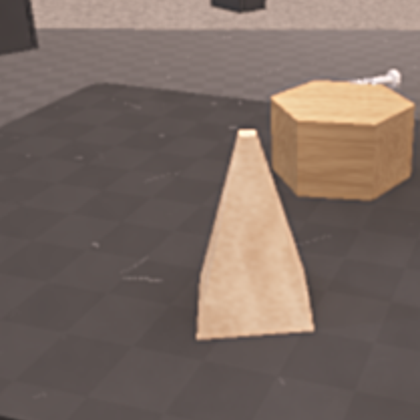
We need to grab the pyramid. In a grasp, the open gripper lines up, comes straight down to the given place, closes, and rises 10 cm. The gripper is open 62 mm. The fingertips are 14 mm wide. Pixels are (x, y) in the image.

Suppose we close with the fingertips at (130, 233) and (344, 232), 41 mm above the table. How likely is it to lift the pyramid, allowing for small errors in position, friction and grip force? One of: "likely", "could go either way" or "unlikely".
unlikely
